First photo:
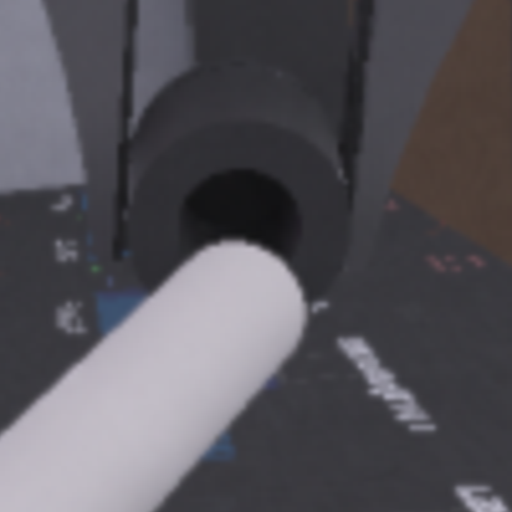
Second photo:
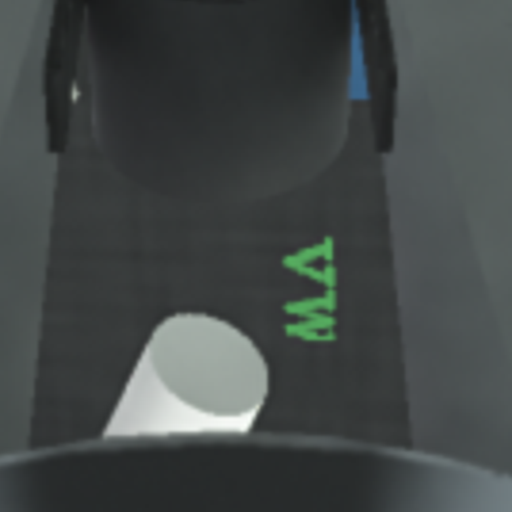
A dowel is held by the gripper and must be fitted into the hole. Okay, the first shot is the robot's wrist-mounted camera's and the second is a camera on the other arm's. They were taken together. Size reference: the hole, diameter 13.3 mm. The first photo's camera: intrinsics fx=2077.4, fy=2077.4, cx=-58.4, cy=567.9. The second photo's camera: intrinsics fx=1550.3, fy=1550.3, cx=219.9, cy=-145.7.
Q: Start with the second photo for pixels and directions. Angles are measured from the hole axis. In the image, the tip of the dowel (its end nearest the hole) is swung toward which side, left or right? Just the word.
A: right
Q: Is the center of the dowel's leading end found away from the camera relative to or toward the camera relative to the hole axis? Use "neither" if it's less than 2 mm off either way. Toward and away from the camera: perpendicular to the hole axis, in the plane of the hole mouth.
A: toward
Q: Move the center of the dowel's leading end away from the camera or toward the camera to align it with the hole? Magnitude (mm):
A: away, 2.4 mm
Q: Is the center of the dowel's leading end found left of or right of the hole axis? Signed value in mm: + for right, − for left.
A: -1.1
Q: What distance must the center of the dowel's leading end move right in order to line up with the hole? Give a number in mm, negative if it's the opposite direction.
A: +1.1
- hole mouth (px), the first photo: [238, 229]
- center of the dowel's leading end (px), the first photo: [238, 308]
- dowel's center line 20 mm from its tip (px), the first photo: [161, 388]
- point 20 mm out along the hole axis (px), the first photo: [245, 299]
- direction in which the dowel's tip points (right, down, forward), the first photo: [0.44, -0.44, 0.78]
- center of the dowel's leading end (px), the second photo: [209, 364]
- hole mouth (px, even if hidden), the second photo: [220, 118]
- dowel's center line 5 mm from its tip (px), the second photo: [191, 397]
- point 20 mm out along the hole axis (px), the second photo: [220, 281]
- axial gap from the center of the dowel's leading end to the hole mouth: 28.7 mm
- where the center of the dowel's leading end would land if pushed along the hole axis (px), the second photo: [208, 134]
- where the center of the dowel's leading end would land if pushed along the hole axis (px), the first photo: [229, 206]
